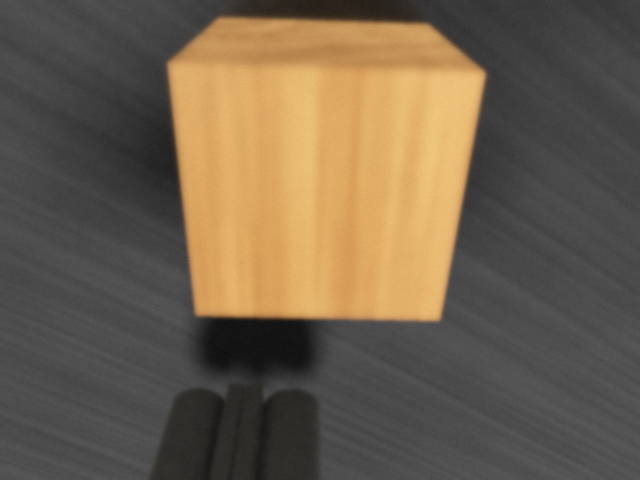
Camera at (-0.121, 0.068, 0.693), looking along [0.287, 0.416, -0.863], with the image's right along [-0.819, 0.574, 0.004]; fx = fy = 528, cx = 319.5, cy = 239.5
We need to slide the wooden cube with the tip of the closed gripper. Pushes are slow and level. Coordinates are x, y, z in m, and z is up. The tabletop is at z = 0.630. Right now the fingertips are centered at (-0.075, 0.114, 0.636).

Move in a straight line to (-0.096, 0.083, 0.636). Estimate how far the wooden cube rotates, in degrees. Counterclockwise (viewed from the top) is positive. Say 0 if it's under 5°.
-21
